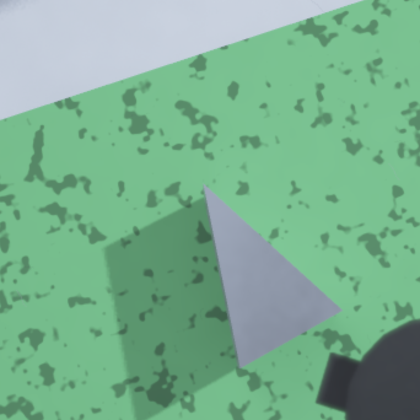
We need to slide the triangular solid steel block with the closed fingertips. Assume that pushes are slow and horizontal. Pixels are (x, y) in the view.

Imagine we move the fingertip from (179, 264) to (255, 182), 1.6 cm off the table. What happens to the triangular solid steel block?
It slides, and turns clockwise by about 35° (seen from above).
